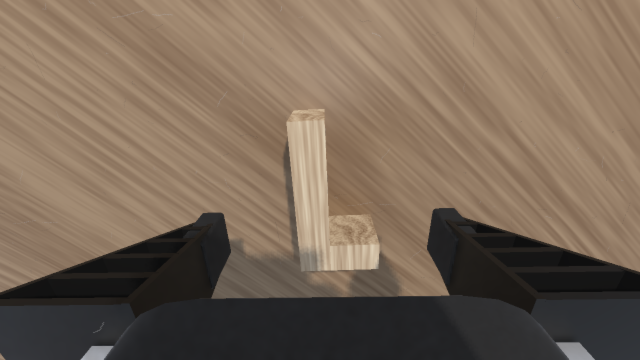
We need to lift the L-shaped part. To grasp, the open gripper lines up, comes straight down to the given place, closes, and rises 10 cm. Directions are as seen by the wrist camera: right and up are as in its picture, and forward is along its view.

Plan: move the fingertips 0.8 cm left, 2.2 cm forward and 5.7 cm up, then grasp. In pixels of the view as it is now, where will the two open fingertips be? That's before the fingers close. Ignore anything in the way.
(226, 103) and (392, 98)

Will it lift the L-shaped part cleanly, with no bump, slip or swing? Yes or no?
Yes

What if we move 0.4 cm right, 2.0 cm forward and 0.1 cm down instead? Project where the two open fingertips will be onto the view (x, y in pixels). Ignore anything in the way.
(251, 227) and (420, 224)

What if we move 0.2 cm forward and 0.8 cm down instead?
(229, 253) and (426, 250)

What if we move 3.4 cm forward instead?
(250, 220) and (401, 217)
